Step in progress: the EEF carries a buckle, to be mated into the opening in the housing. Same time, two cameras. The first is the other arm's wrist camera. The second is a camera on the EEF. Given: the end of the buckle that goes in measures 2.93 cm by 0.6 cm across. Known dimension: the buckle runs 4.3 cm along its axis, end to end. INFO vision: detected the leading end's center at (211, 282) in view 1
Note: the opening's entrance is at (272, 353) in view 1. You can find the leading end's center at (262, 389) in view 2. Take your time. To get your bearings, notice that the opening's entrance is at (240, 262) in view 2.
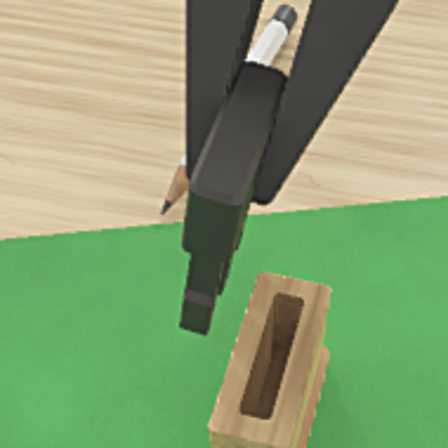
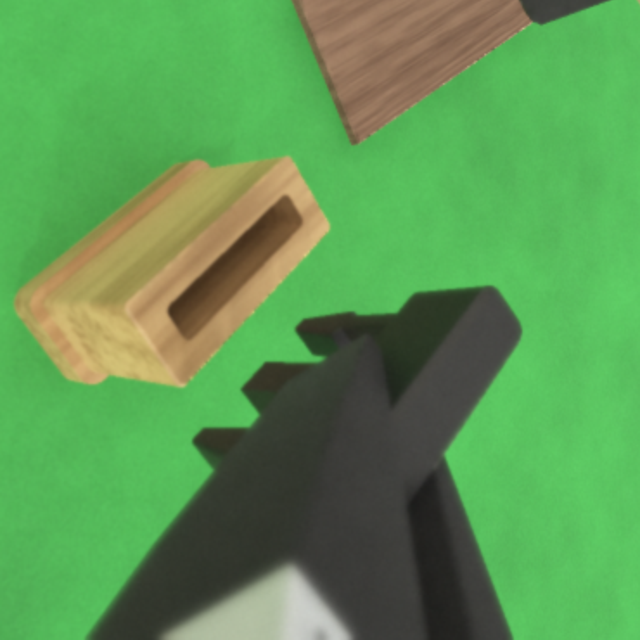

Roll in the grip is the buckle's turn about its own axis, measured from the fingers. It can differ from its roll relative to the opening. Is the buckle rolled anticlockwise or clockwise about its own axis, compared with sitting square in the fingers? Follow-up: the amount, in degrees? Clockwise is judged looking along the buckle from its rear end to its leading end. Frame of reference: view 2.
0°
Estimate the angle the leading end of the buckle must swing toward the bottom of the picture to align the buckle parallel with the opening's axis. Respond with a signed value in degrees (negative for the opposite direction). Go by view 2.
-3
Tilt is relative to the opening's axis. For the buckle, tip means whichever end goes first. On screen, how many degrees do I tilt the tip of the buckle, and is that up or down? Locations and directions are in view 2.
3°, up
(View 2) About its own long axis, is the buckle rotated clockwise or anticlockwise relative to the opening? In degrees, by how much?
0°
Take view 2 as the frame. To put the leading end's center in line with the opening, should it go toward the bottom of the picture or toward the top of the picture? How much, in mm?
19.2 mm up
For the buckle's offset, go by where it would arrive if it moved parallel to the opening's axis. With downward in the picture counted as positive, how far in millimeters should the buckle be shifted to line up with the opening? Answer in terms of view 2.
-19.2 mm
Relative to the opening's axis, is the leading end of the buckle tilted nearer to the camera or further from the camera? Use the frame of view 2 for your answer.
further
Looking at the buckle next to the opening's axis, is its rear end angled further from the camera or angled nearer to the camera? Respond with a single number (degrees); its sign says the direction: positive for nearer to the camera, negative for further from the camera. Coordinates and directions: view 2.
9
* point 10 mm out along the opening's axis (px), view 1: (274, 327)
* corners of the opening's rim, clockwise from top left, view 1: (275, 291), (305, 298), (270, 421), (237, 413)
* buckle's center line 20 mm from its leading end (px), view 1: (224, 218)
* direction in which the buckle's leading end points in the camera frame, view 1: [-0.17, 0.47, 0.86]
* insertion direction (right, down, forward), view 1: [-0.01, 0.46, 0.89]
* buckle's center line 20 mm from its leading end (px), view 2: (335, 394)
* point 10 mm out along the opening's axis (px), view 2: (279, 261)
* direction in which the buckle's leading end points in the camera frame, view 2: [-0.60, 0.22, 0.77]
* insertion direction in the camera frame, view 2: [-0.71, 0.13, 0.69]
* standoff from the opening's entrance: 3.9 mm
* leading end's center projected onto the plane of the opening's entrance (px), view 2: (246, 387)
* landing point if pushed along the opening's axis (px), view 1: (212, 293)
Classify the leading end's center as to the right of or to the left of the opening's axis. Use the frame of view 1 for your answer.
left
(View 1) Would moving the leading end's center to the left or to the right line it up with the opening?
right
